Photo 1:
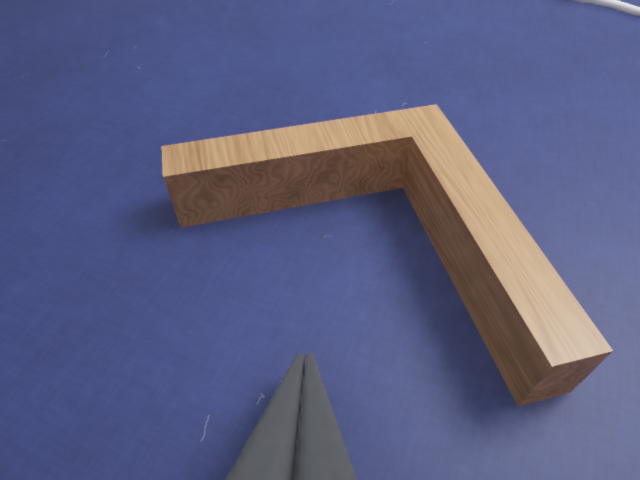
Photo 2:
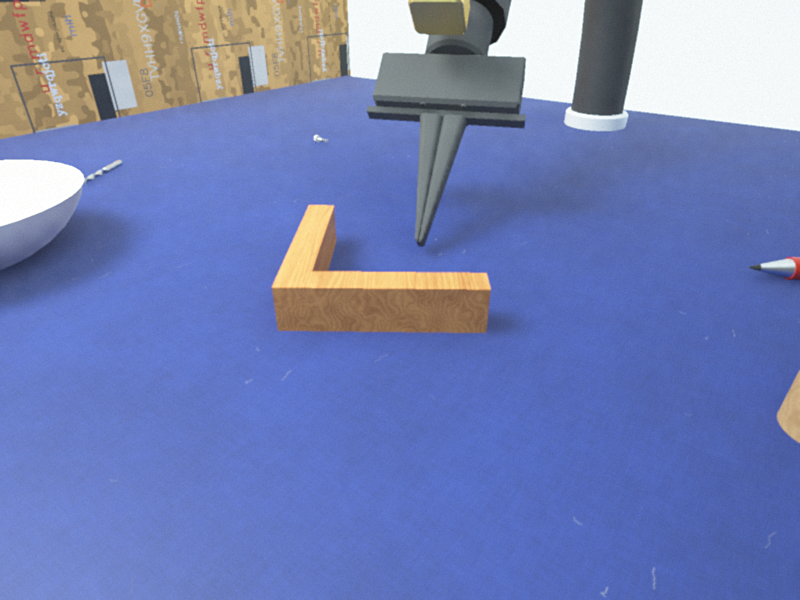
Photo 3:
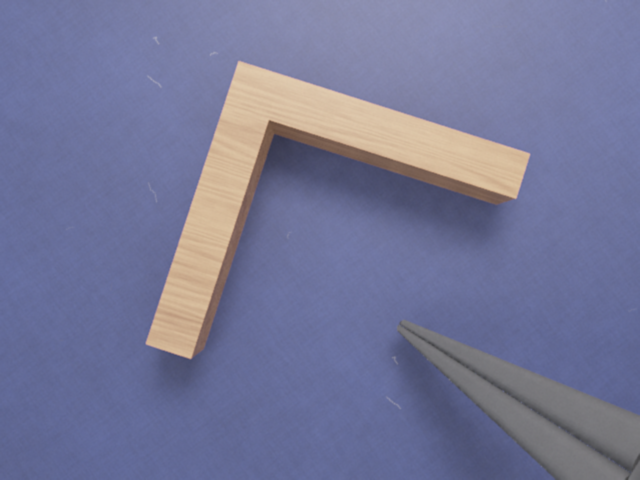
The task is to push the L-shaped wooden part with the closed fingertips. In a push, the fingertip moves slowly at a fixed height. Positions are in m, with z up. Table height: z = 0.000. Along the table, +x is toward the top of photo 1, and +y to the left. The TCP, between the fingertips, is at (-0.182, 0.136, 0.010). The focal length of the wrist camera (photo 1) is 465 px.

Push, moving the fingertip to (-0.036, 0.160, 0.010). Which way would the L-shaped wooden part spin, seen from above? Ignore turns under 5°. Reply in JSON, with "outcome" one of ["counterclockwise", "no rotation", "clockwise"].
{"outcome": "clockwise"}

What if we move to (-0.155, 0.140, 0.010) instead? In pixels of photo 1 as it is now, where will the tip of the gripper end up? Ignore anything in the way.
(296, 304)

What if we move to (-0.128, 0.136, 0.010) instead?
(307, 250)
